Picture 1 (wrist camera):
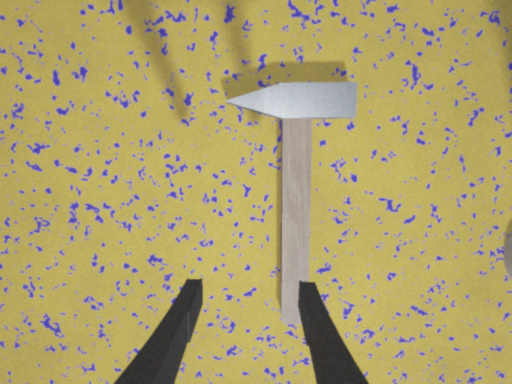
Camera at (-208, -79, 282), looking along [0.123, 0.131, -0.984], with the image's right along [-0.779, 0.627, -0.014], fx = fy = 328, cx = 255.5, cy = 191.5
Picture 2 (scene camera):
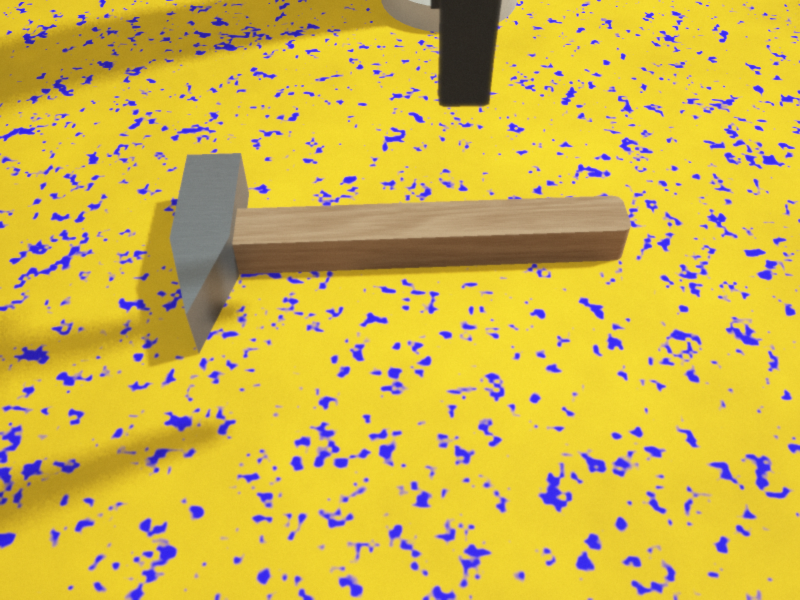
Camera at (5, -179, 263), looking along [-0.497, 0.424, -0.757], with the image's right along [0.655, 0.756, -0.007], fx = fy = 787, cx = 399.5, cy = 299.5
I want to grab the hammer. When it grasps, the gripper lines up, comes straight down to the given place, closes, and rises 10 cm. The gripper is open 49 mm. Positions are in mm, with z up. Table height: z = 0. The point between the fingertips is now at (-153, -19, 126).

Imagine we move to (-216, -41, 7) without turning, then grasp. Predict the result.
It's held firmly, and lifts cleanly.

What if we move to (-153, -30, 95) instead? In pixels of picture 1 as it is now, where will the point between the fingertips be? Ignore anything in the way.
(241, 254)

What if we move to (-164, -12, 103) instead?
(274, 271)

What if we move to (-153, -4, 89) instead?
(267, 281)

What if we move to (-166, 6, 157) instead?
(309, 353)
